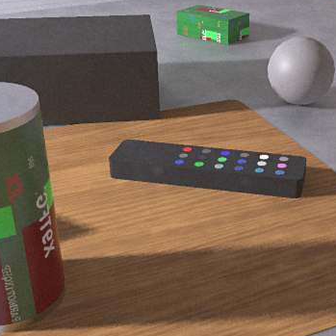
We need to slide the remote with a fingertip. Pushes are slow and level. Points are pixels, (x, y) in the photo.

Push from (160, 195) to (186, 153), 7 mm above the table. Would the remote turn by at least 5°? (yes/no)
yes

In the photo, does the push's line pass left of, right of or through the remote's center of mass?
Left of it

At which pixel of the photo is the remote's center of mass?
(207, 167)

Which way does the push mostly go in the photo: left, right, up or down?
up
